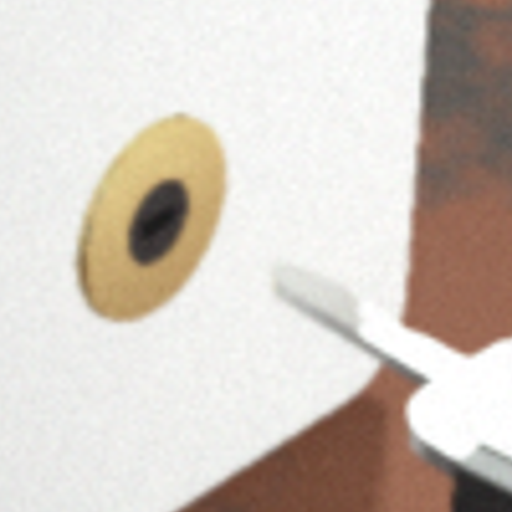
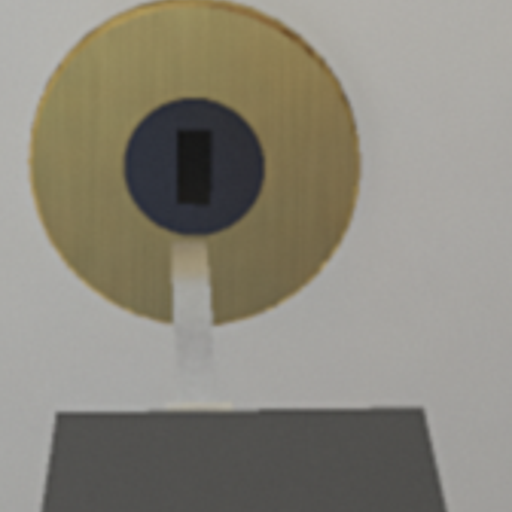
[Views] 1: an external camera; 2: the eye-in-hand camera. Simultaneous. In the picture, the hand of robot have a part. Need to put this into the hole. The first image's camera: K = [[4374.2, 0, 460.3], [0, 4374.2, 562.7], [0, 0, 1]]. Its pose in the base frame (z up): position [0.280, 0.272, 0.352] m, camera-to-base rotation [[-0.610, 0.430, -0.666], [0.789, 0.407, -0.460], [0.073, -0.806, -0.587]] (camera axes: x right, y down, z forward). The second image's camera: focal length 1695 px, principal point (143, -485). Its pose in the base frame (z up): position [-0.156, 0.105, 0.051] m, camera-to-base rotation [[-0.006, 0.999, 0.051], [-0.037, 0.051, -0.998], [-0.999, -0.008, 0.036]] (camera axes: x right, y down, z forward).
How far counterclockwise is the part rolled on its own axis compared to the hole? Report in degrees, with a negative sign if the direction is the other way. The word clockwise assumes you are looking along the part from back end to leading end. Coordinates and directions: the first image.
2
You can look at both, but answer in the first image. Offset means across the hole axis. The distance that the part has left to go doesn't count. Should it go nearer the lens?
Yes
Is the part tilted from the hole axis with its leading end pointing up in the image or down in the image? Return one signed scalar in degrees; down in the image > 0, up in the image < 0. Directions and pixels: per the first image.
-4
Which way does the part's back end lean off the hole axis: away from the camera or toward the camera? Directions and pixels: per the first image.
toward
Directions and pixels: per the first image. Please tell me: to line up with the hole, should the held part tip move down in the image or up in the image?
down
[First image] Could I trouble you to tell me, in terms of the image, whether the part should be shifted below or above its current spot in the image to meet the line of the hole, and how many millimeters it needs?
Below, 1.1 mm
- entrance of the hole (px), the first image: (158, 222)
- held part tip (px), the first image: (274, 269)
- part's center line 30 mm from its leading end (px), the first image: (447, 374)
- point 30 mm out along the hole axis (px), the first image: (337, 310)
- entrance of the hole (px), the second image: (194, 166)
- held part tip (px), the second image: (189, 253)
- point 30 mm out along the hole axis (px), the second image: (191, 357)
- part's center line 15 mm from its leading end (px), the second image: (195, 379)
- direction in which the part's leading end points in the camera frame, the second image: [0.00, -0.12, 0.99]
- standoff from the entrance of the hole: 18.4 mm
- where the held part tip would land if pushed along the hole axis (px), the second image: (191, 150)
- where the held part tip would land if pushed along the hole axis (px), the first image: (165, 216)
